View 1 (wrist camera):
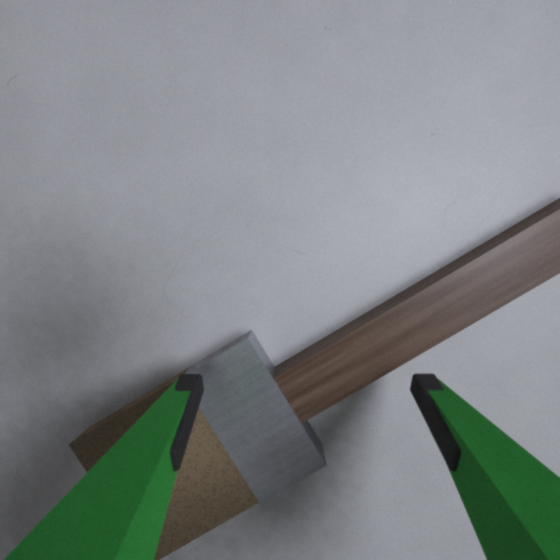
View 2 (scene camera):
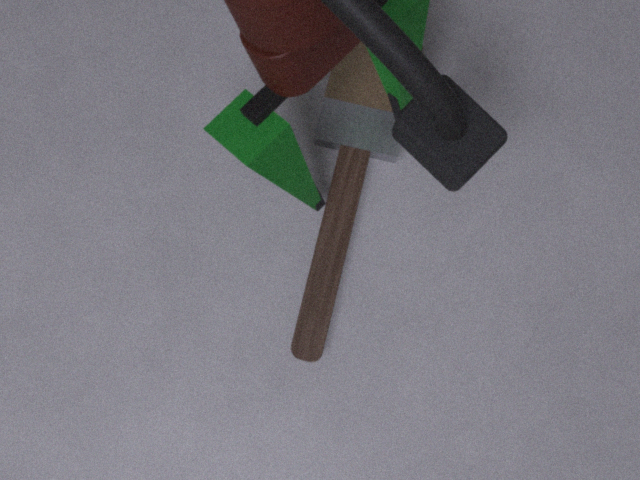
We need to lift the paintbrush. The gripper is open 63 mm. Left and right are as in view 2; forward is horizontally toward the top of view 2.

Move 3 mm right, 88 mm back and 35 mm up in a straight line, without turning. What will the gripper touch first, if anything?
Nothing
